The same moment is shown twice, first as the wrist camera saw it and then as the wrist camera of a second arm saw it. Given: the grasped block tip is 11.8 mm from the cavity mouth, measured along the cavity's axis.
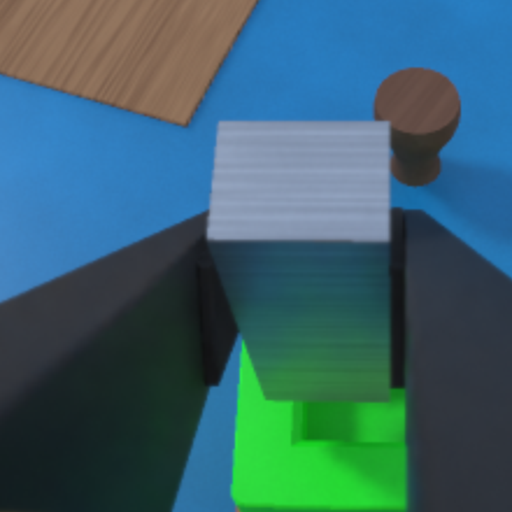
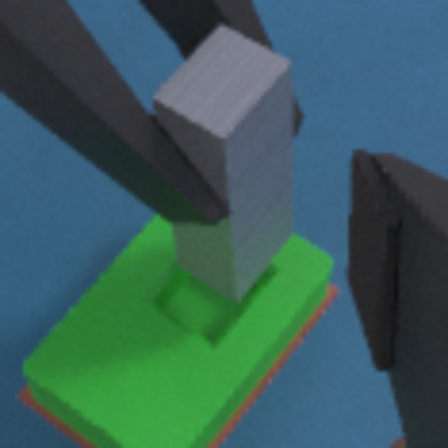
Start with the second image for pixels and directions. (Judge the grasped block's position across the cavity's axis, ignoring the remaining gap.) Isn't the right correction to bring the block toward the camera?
Yes

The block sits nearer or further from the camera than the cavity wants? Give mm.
Further, 3.8 mm.

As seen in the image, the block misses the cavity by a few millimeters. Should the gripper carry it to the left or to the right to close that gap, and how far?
To the left, 5.8 mm

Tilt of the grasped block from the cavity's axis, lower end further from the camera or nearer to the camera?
nearer

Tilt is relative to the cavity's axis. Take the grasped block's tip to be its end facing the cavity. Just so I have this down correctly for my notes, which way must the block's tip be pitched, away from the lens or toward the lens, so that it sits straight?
Away

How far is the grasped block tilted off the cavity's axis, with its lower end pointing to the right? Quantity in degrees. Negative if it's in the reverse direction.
4

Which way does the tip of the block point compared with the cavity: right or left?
Right
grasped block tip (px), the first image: (328, 357)
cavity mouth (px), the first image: (363, 393)
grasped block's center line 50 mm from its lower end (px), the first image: (310, 241)
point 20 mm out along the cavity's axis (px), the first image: (360, 352)
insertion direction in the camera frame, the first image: [0.00, 0.57, 0.82]
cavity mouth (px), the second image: (210, 284)
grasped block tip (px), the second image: (235, 250)
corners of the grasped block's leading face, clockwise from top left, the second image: (234, 200), (292, 235), (237, 303), (178, 266)
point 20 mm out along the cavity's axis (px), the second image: (211, 248)
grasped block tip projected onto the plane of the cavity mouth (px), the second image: (234, 272)
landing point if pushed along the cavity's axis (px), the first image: (331, 381)
